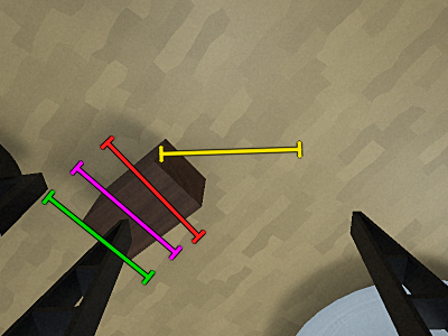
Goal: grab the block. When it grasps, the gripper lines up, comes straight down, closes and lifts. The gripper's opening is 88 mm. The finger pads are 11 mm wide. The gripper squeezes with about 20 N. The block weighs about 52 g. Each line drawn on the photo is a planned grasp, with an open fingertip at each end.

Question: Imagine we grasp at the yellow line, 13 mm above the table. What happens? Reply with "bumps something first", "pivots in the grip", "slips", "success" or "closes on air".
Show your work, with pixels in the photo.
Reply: Open fingertips: [161, 153] and [299, 149]
Way in: a finger hits the block at [147, 166].
Answer: bumps something first
